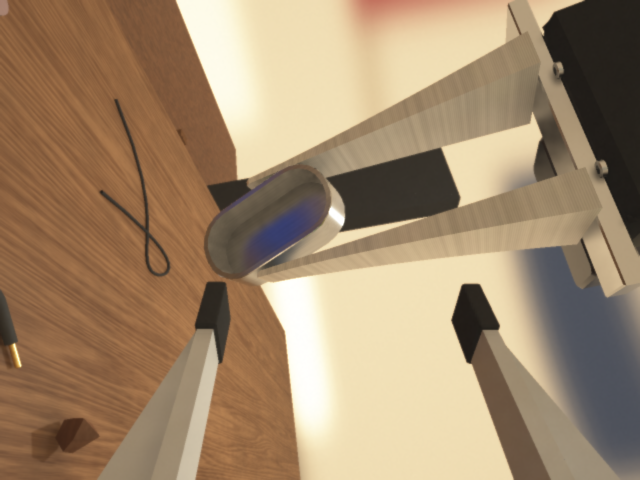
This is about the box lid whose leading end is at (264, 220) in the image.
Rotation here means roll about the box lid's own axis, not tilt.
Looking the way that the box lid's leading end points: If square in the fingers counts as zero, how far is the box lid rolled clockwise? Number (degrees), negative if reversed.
18
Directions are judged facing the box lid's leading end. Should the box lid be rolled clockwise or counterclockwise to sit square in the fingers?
Clockwise
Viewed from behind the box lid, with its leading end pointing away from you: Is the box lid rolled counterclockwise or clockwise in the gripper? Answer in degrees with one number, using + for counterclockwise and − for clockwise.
-18
